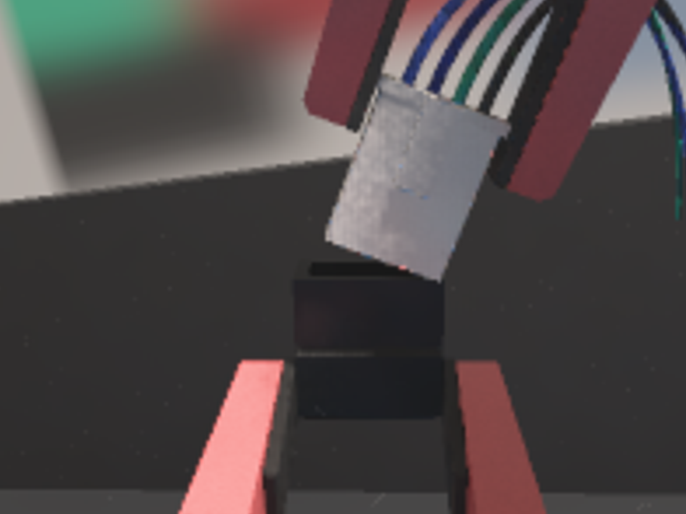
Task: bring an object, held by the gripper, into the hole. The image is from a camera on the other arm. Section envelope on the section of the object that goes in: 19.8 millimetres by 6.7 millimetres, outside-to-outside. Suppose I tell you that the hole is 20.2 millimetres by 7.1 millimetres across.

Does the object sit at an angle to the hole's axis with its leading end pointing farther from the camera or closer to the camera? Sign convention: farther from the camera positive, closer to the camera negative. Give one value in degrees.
-1.1
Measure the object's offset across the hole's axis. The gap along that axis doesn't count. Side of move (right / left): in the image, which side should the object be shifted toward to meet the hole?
Left
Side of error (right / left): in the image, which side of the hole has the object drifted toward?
Right
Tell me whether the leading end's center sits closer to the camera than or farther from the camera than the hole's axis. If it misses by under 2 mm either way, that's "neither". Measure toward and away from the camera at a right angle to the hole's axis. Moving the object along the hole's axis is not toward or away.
closer
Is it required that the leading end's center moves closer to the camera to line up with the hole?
no
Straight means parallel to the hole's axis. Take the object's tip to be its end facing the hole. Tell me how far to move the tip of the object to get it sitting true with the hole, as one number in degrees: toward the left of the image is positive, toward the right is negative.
-20.9°
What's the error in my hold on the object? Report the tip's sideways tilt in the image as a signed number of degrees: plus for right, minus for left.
-20.9°
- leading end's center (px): [382, 256]
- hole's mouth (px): [369, 268]
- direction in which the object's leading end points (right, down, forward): [-0.36, 0.89, 0.28]
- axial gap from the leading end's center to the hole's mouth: 4 mm
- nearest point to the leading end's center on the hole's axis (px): [369, 248]
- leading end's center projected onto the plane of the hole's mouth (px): [382, 277]
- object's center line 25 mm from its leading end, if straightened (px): [381, 101]
